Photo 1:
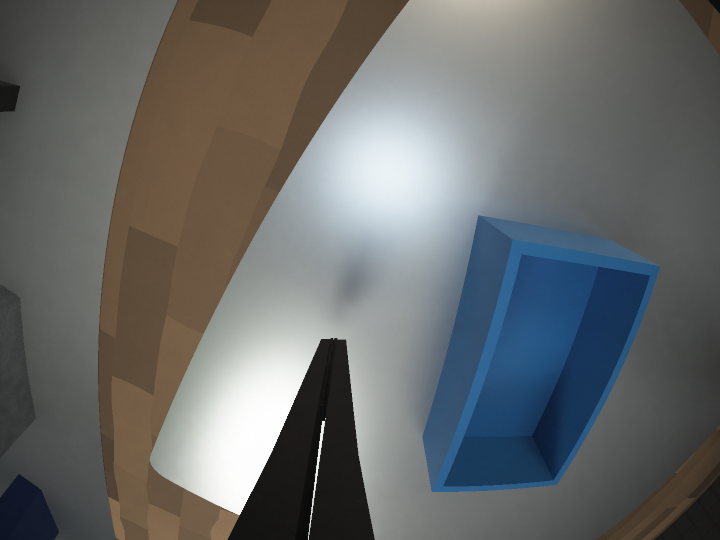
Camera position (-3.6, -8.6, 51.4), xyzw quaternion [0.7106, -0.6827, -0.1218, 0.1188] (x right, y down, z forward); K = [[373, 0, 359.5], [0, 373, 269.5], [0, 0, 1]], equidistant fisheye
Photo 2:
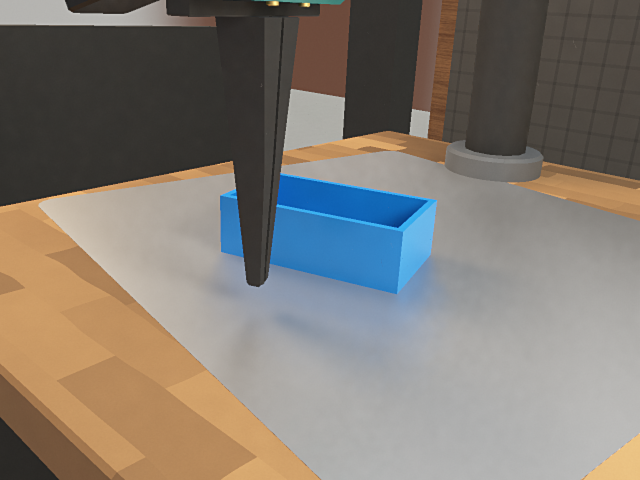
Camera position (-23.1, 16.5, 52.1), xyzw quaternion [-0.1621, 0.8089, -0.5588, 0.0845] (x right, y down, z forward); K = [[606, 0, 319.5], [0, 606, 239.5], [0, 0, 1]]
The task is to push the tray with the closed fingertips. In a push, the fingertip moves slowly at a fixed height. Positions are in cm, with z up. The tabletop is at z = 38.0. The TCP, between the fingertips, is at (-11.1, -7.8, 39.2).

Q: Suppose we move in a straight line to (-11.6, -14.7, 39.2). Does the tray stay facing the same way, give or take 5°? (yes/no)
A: yes
